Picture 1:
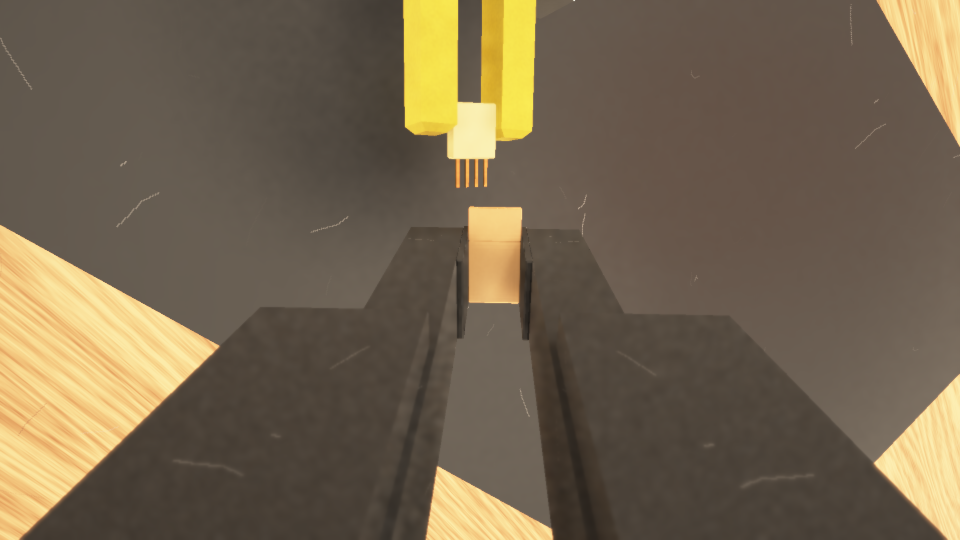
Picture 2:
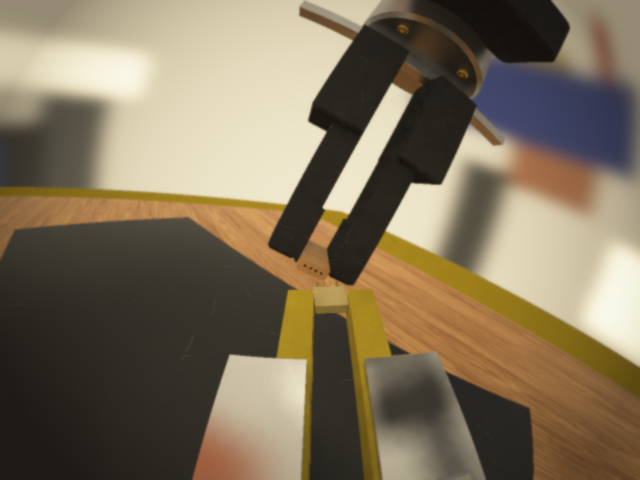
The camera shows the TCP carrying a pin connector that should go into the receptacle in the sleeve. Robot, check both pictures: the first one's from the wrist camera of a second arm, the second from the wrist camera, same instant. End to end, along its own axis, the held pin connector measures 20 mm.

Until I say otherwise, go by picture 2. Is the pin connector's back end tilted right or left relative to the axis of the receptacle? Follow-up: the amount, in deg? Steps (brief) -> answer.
Tip at (326, 282)
10 mm back along its center line: (329, 294)
If it were straight, that would be at (328, 296)
The difference has a component of 0.8 px right
At about 2.75 px/mm, that's 0.8 / 2.75 = 0.3 mm
Its back end leans asin(0.3 / 10) = 2° that way, so its tip points left
So: Right, 2°
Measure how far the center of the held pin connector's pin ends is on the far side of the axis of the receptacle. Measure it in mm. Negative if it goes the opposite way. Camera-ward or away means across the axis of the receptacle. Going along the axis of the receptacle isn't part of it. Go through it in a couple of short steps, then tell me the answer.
Picture 2: tip at (326, 282), receptacle at (313, 270)
Picture 1: tip at (471, 186), receptacle at (495, 208)
Let g be the gap along the axis, d the offset away from picture 2's camera, and s the offset to the right in picture 2
s ≈ 5.2 mm
In picture 2 it looks 4.9 mm out along the axis: 0.47 g + 0.88 d - 0.05 s = 4.9
In picture 1 it looks 5.1 mm out along the axis: 1.0 g + 0.08 d - 0.05 s = 5.1
Solving: g = 5.1 mm, d = 3.1 mm
So: 3.1
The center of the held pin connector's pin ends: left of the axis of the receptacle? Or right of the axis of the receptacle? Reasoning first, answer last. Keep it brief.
Tip at (326, 282), receptacle at (313, 270)
Gap along the axis ≈ 5.1 mm
Pushed straight in, it lands at (326, 275)
Its miss has a component of 12.6 px right
Scale that way ≈ 2.42 px/mm
Offset = 12.6 / 2.42 = 5.2 mm
So: Right
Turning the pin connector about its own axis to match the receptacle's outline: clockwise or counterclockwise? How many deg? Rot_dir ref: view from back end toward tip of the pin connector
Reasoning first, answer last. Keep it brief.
Across its tip, its midline runs from (316, 282) to (337, 281)
Matched to the receptacle, that would run from (317, 277) to (335, 286)
So it's rolled about 29° counterclockwise
So: Clockwise, 29°
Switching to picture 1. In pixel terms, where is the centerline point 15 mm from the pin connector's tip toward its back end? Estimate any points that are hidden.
(471, 123)
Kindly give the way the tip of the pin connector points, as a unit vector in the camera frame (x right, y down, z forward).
[-0.02, 0.96, 0.28]
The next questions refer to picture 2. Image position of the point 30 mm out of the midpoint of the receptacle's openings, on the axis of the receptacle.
(313, 315)
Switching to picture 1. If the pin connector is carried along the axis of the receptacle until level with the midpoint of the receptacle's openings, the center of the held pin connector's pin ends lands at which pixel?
(471, 207)
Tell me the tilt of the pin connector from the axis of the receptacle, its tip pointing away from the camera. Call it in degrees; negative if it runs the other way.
4
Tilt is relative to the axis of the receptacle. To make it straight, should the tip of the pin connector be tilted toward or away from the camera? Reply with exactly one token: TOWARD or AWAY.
TOWARD
